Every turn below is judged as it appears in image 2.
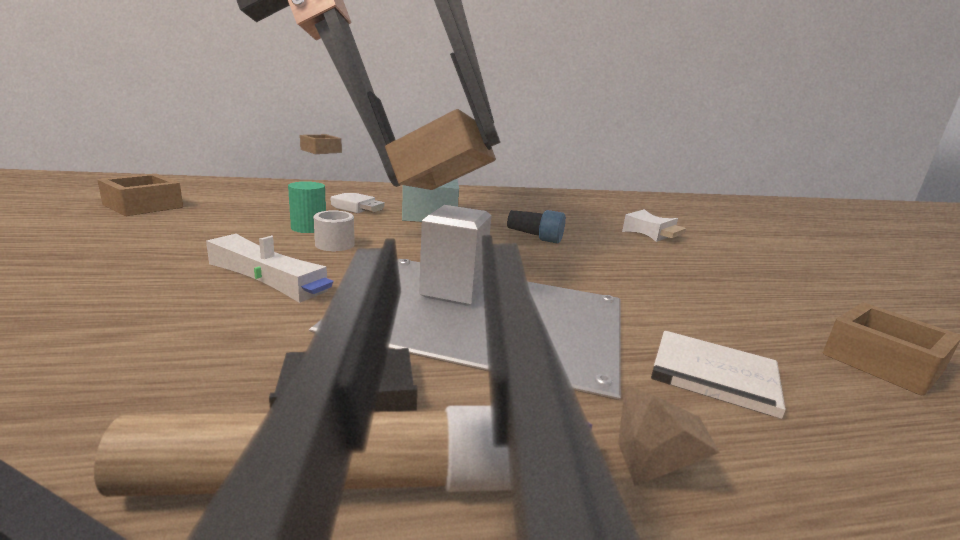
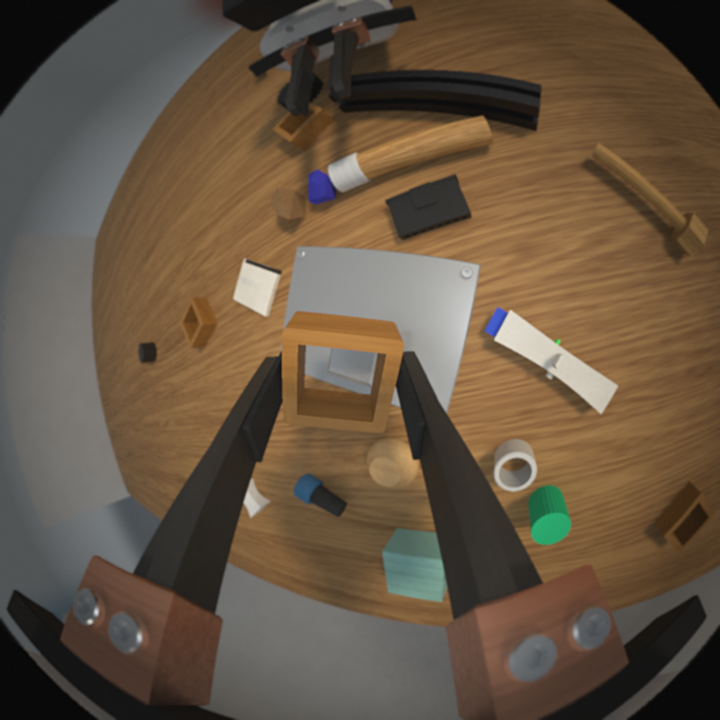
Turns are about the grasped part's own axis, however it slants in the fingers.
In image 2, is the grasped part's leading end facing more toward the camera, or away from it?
Away

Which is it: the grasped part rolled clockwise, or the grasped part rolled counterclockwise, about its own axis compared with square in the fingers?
Clockwise
